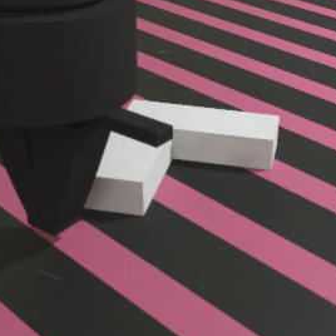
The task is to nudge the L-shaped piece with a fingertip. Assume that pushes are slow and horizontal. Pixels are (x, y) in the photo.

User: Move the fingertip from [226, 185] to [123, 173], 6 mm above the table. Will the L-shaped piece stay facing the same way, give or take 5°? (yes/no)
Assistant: no
